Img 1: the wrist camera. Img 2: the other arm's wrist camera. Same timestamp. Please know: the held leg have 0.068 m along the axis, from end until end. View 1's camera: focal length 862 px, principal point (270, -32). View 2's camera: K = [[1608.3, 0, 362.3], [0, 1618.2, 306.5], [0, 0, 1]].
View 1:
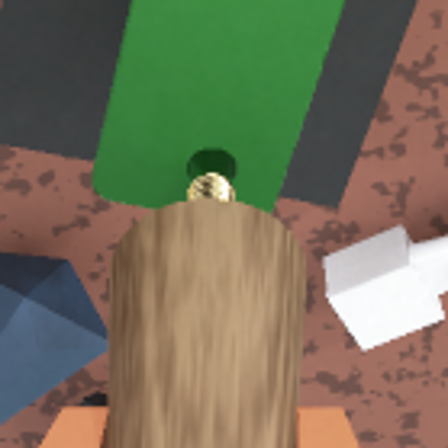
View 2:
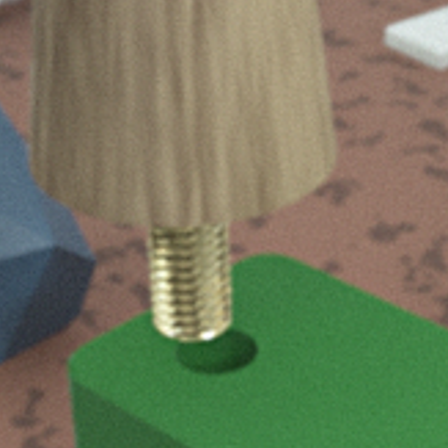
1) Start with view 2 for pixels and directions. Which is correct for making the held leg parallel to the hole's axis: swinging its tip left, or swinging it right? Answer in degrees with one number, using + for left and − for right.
0
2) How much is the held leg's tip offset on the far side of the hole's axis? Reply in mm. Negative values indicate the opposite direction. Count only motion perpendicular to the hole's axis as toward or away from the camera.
1.5
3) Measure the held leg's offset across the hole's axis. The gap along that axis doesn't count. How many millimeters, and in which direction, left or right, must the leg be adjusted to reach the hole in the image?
2.2 mm, right
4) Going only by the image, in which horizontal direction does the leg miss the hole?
Leftward
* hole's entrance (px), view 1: (212, 168)
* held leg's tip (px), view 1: (211, 191)
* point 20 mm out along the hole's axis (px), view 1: (208, 252)
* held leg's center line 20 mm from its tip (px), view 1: (208, 279)
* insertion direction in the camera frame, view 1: [-0.04, -0.42, 0.90]
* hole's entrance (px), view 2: (216, 350)
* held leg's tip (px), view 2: (193, 321)
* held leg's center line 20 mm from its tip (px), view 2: (183, 145)
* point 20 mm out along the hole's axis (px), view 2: (208, 176)
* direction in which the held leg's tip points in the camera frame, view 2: [-0.01, 0.84, 0.53]
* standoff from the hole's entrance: 2.7 mm
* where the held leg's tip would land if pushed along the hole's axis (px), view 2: (194, 343)
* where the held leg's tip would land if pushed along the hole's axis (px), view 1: (212, 180)
